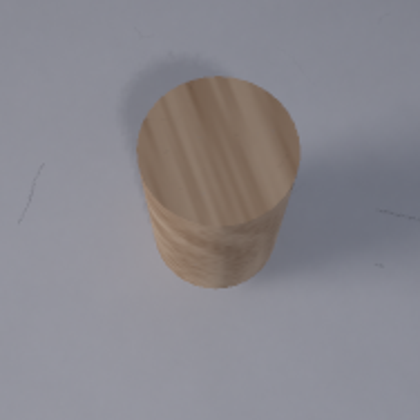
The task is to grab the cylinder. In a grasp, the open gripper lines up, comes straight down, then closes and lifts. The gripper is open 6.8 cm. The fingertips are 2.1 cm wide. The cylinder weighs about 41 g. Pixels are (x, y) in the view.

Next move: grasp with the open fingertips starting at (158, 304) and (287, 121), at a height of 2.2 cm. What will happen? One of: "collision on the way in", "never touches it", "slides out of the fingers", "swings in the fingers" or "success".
success
